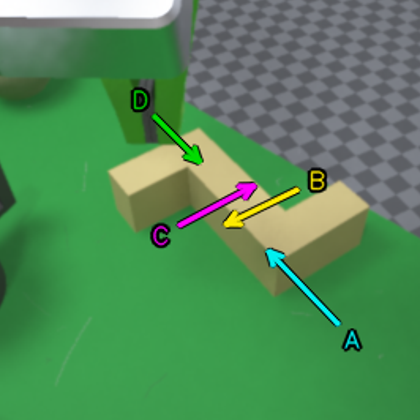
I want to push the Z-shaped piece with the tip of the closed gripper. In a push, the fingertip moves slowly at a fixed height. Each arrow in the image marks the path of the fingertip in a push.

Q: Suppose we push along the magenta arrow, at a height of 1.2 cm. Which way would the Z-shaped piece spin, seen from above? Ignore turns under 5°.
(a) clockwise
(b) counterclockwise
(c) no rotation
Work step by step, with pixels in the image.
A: The push goes from [179, 225] to [253, 186].
In the image, it goes mostly right.
The center of mass is at [234, 207]. Projected to the push's height, it's at [234, 213].
The push's line passes above the center of mass.
Pushing right, above the center of mass, turns it clockwise.
Answer: a
